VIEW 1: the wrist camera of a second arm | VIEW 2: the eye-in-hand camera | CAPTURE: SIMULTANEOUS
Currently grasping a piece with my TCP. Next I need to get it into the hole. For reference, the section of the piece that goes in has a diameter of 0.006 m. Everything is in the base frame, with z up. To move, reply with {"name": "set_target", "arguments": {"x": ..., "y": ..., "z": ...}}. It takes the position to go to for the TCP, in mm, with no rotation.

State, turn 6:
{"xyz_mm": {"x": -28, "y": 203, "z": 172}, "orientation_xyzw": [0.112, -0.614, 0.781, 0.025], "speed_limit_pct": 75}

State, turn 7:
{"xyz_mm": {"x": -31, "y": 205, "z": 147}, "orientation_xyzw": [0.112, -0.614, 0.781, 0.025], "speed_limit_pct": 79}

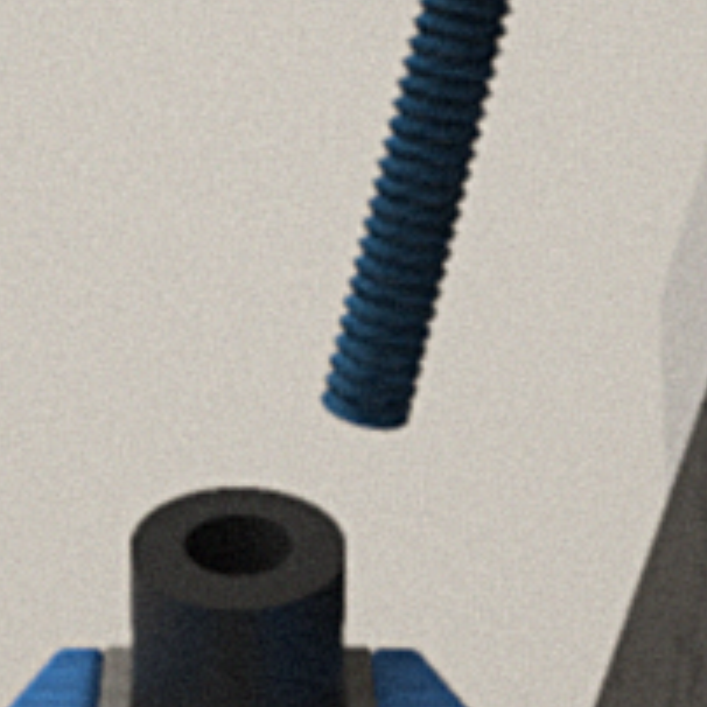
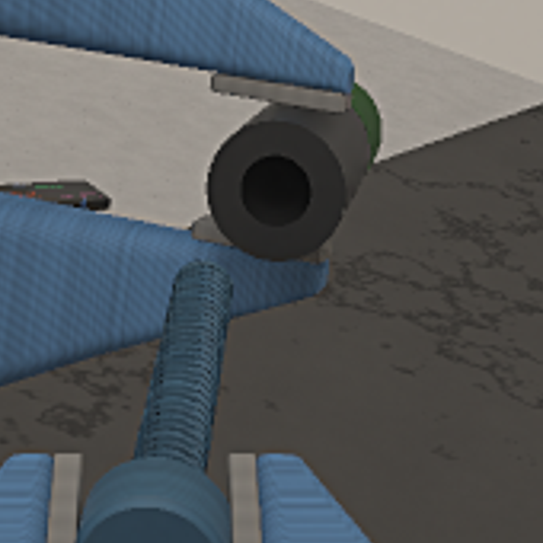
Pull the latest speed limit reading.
79%

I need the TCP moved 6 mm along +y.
{"name": "set_target", "arguments": {"x": -31, "y": 211, "z": 147}}

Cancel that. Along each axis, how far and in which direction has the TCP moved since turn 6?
{"x": -3, "y": 2, "z": -25}
